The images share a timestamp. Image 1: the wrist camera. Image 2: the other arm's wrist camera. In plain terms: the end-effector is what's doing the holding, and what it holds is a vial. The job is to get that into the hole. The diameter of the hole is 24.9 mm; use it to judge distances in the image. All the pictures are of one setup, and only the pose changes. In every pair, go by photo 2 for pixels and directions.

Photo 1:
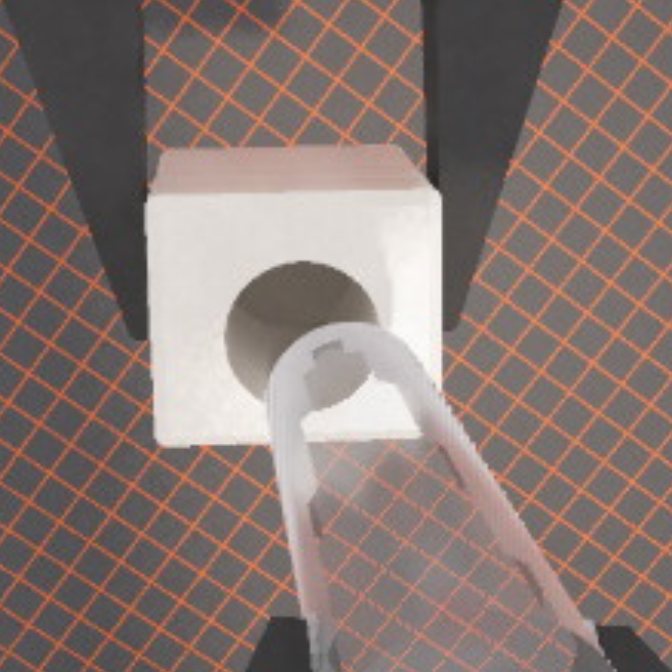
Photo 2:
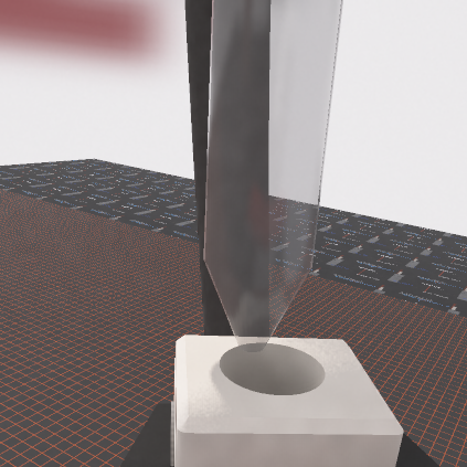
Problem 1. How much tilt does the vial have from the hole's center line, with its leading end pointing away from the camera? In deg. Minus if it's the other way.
2
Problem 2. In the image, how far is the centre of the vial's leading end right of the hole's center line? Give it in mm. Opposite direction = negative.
-5
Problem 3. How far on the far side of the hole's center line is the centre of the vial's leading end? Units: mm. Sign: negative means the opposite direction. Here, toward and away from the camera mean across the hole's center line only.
3

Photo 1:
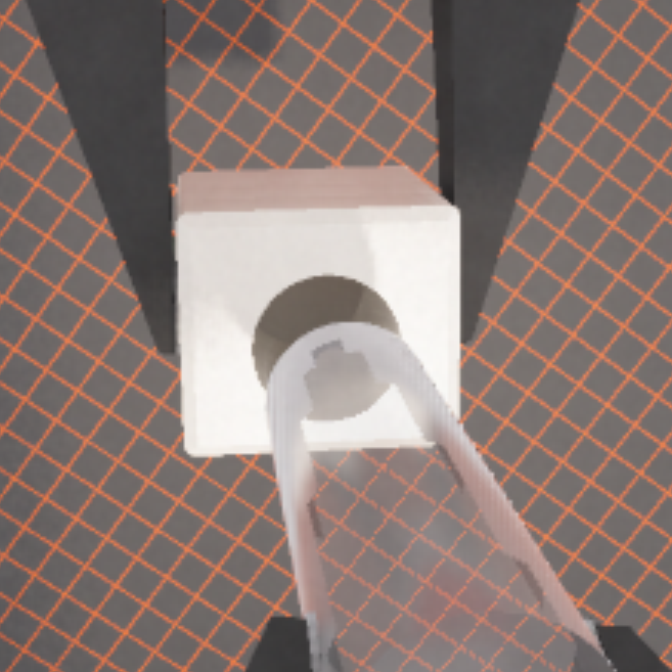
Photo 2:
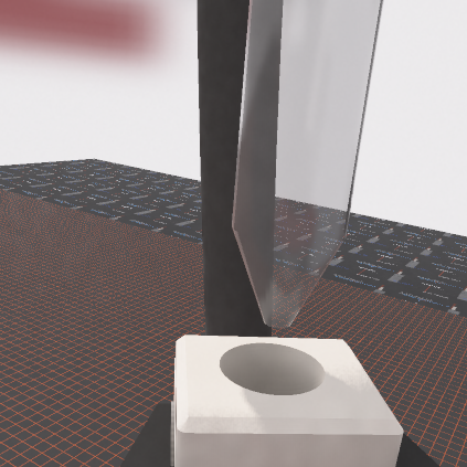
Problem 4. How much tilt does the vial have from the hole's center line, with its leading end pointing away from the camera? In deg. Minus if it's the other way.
0
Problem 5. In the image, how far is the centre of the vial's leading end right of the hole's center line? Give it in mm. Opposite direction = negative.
0
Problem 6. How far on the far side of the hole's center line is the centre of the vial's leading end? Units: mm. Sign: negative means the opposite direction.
0

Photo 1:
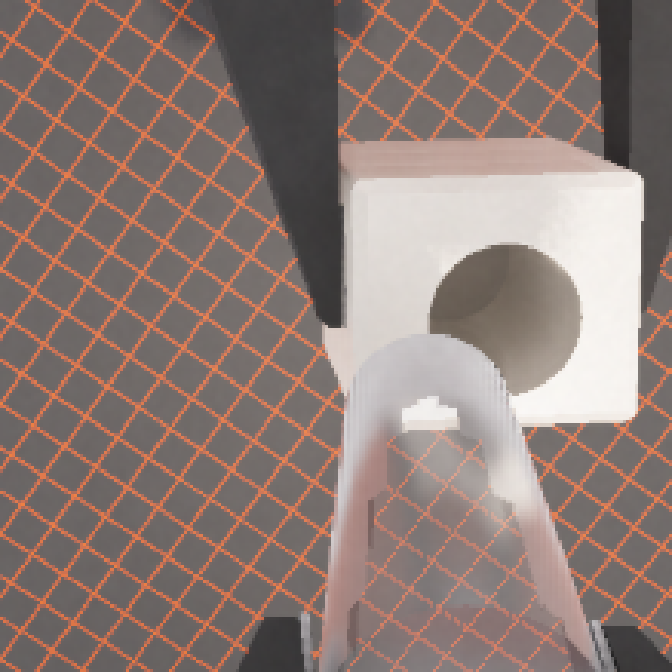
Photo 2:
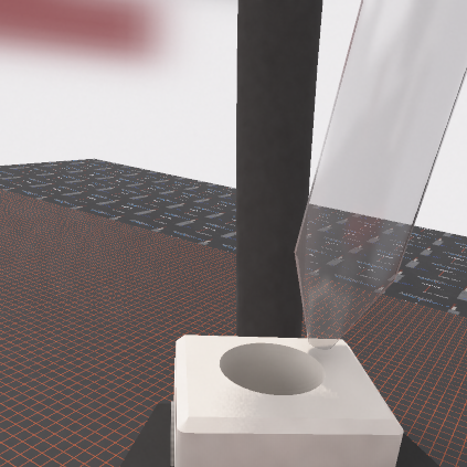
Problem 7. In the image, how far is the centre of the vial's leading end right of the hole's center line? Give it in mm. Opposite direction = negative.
11
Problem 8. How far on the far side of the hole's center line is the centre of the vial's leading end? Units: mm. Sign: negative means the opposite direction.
12

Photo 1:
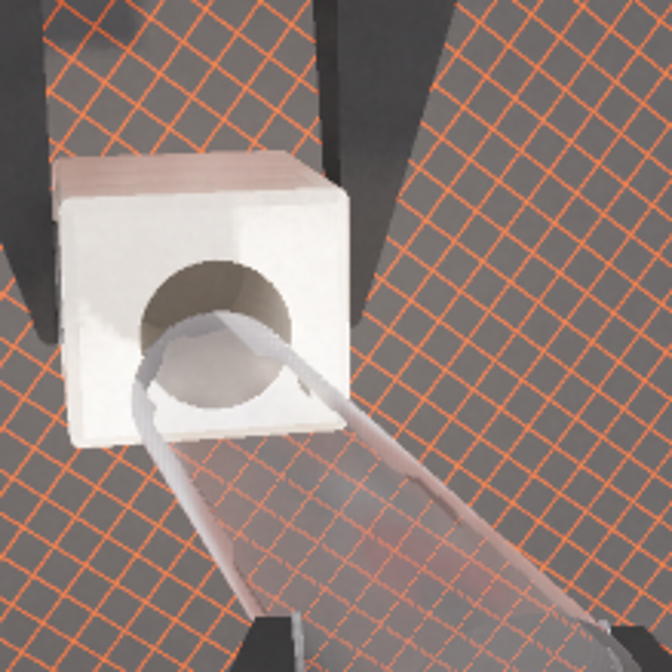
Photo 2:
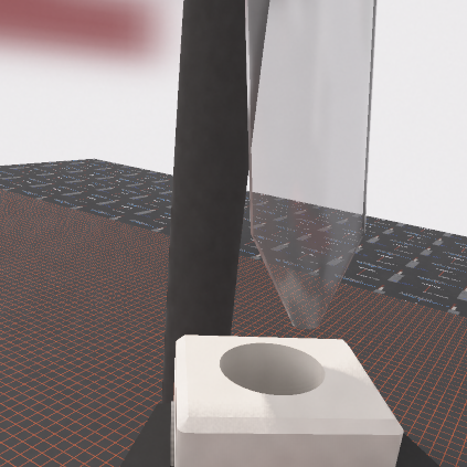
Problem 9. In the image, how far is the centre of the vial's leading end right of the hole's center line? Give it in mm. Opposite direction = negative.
6
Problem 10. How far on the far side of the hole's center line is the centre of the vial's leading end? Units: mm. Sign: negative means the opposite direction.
2

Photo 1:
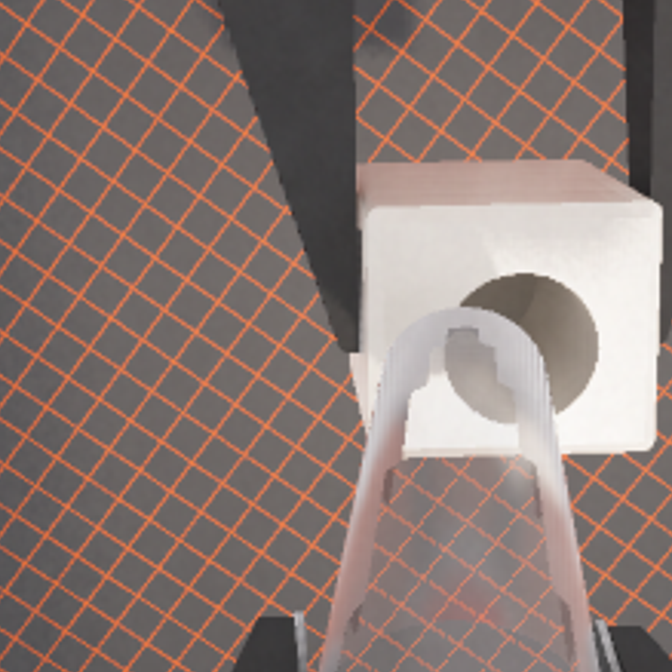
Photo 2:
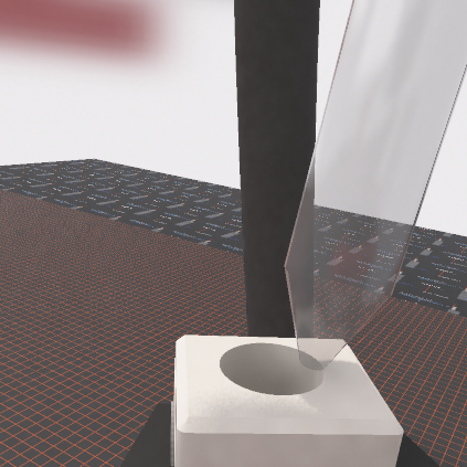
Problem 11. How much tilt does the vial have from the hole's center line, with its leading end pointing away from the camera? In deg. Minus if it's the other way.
-3
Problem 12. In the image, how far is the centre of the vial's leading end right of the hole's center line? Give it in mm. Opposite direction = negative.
9
